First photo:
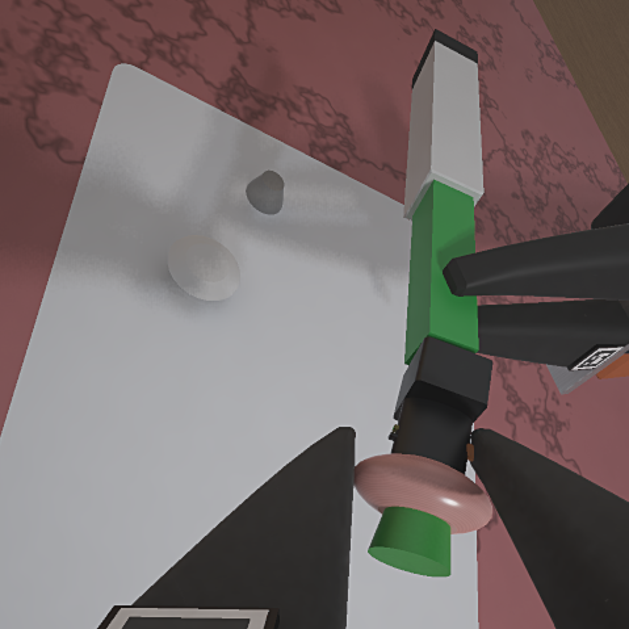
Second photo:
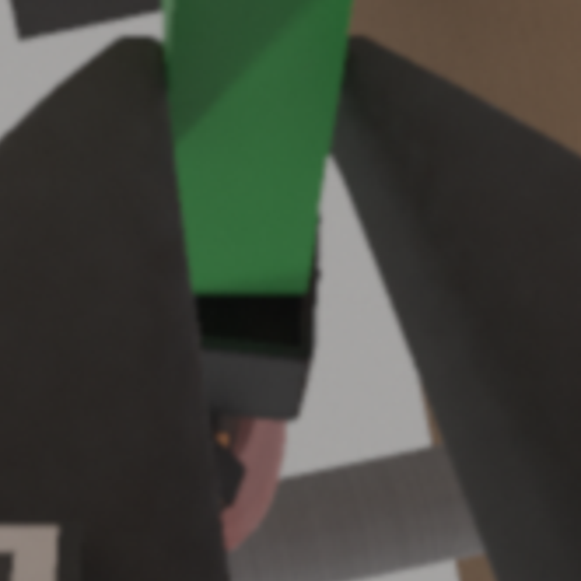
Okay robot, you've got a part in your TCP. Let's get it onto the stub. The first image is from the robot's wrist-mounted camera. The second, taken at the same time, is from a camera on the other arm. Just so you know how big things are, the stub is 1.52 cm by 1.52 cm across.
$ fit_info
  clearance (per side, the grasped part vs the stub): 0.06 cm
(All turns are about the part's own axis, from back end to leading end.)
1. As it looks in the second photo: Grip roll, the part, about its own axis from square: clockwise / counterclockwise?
counterclockwise
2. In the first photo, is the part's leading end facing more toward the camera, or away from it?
away
